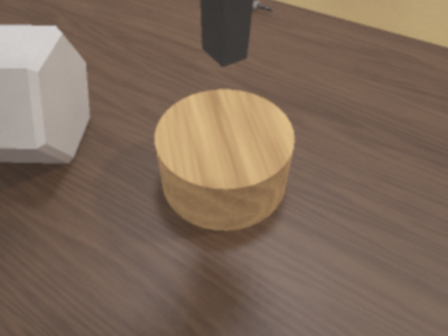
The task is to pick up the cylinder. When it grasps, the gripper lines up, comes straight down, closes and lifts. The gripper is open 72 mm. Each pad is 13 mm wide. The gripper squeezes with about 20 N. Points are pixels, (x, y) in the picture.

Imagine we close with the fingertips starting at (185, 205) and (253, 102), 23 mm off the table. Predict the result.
It's held firmly, and lifts cleanly.
